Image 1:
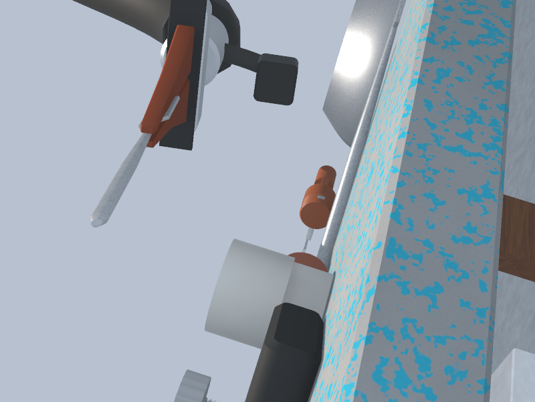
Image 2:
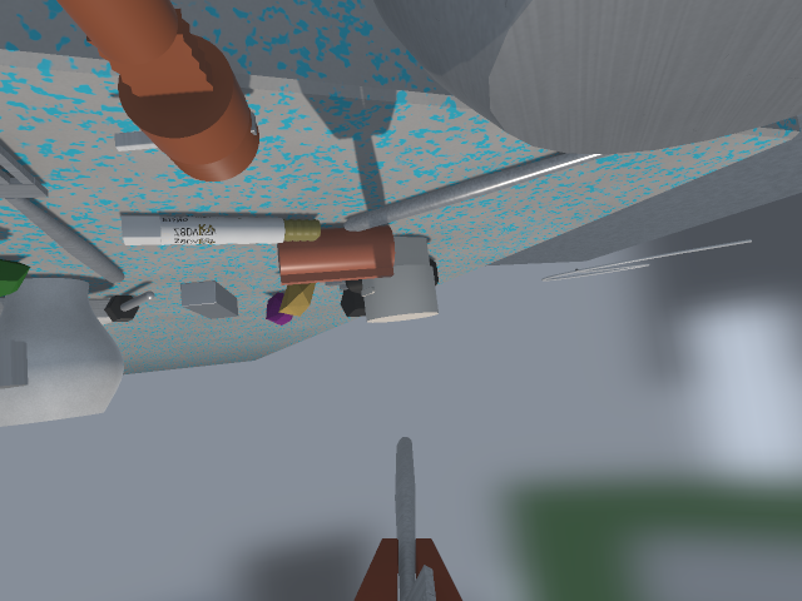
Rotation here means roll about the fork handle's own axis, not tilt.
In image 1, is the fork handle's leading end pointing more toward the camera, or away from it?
Toward

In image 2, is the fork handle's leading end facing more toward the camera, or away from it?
Away

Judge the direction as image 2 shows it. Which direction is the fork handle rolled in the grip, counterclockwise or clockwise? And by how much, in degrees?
Clockwise, 28°
